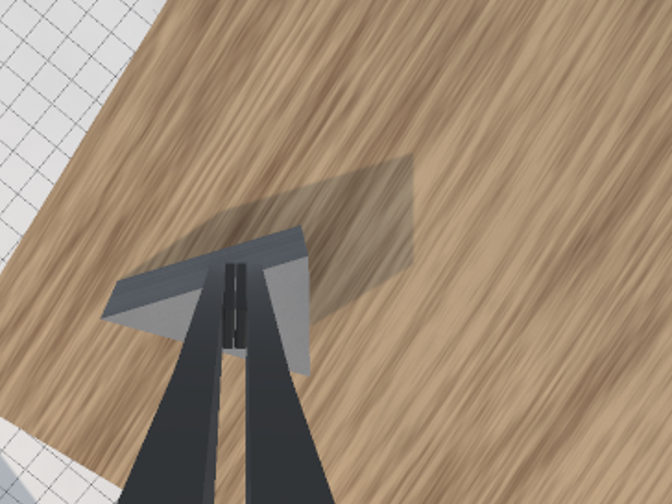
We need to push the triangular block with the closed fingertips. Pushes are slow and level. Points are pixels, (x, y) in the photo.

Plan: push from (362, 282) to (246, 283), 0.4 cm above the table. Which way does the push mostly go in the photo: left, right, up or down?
left

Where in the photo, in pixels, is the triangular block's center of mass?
(239, 297)

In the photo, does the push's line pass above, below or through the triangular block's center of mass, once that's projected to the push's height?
Through it

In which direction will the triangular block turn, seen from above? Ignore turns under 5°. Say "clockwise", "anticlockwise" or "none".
none
